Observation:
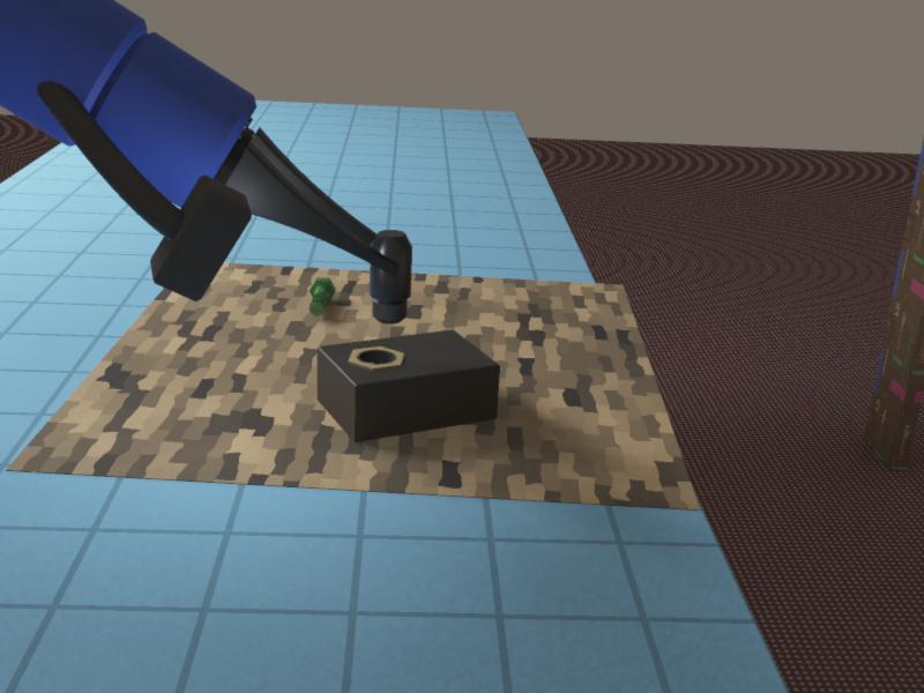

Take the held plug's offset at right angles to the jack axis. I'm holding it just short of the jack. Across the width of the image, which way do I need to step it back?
To the left.

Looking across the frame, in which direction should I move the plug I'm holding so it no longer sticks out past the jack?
To the left.

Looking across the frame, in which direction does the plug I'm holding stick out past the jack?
To the right.
